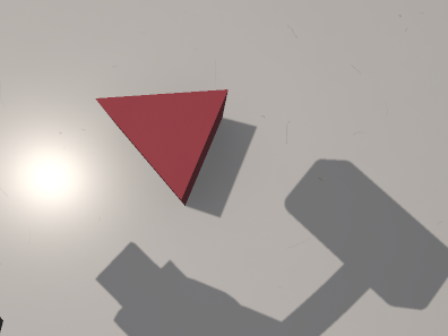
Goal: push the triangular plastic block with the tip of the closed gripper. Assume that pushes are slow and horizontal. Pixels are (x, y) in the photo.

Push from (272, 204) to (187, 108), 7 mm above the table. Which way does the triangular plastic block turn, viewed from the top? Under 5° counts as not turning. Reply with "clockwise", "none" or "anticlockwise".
anticlockwise
